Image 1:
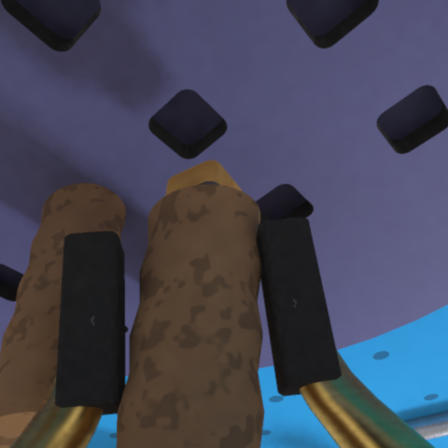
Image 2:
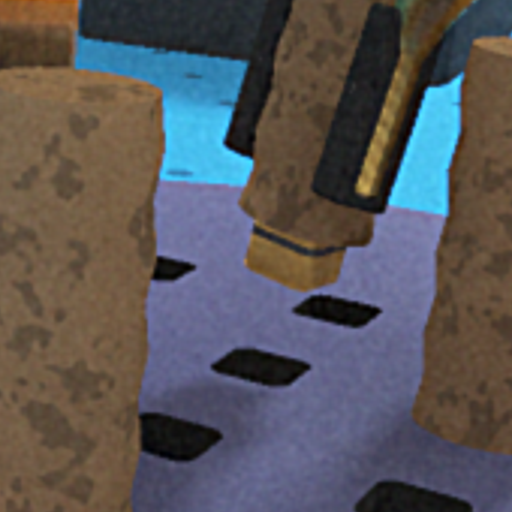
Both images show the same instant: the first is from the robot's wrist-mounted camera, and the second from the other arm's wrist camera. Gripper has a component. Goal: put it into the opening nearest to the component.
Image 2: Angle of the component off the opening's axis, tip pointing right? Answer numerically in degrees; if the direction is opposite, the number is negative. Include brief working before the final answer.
Tip at (290, 273)
30 mm back along its center line: (351, 47)
If it were straight, that would be at (317, 41)
The difference has a component of 34.4 px right
At about 8.32 px/mm, that's 34.4 / 8.32 = 4.1 mm
Its back end leans asin(4.1 / 30) = 8° that way, so its tip points left
Answer: -8
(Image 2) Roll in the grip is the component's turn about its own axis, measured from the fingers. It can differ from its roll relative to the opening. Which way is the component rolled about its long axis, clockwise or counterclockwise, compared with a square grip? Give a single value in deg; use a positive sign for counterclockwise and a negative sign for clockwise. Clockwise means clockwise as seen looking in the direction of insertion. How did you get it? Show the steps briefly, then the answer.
Across its tip, its midline runs from (260, 260) to (320, 287)
Square in the fingers, that would run from (275, 259) to (305, 288)
So it's rolled about 32° counterclockwise
Answer: 32
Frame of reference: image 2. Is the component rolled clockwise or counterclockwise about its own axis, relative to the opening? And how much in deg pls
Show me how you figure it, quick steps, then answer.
Across its tip, its midline runs from (260, 260) to (320, 287)
Matched to the opening, that would run from (257, 261) to (323, 286)
So it's rolled about 10° clockwise
Answer: clockwise, 10°
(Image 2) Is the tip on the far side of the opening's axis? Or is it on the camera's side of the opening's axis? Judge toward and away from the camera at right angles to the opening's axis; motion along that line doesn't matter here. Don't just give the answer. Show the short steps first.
Image 2: tip at (290, 273), opening at (261, 366)
Image 1: tip at (206, 186), opening at (188, 126)
Let g be the gap along the axis, d the offset away from image 2's camera, and s the offset to the right in image 2
s ≈ 2.4 mm
In image 2 it looks 12.4 mm out along the axis: 0.93 g + 0.37 d = 12.4
In image 1 it looks 3.0 mm across the axis (right is positive): 0.92 d - 0.39 s = 3.0
Solving: g = 11.6 mm, d = 4.3 mm
Answer: far side
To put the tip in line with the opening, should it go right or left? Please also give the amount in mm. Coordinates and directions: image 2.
left, 2.4 mm
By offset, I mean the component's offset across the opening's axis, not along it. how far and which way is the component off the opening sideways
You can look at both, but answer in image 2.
2.4 mm right
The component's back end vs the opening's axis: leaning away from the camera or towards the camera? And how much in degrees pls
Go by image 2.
towards, 1°
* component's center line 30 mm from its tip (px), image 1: (194, 356)
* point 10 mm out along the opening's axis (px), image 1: (187, 160)
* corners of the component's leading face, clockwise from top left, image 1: (165, 179), (214, 156), (245, 194), (198, 213)
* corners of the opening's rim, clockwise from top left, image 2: (204, 369), (240, 344), (316, 364), (283, 390)
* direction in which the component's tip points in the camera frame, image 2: [-0.18, 0.90, 0.39]
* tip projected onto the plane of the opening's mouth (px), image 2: (280, 357)
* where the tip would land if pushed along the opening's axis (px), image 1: (204, 146)
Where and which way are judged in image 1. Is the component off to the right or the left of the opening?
It's off to the right.
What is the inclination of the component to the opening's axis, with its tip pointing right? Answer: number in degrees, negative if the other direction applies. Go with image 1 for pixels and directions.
4
